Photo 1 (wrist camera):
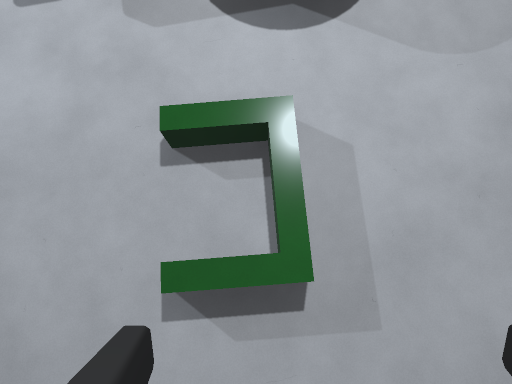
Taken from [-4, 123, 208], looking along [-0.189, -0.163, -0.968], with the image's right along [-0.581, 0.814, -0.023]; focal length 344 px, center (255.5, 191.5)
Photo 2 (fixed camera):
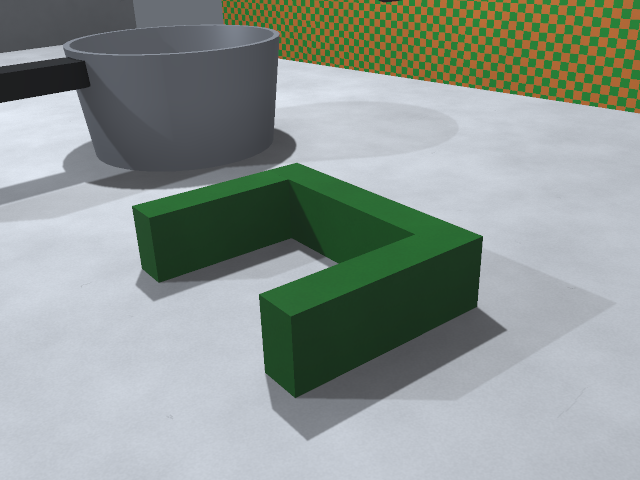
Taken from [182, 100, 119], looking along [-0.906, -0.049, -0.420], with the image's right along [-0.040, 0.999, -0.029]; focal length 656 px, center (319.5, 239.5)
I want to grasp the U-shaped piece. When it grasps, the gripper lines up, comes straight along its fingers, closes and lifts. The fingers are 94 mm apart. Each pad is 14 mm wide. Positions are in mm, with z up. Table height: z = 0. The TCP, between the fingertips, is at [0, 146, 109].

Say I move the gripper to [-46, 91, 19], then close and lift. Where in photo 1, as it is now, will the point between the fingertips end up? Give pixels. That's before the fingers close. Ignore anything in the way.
[260, 185]

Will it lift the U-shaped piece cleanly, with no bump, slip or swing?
Yes.

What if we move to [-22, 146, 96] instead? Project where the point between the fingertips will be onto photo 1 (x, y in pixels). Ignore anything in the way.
[355, 275]

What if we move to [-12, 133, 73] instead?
[298, 278]

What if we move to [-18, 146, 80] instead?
[340, 285]

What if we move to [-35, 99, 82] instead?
[259, 174]
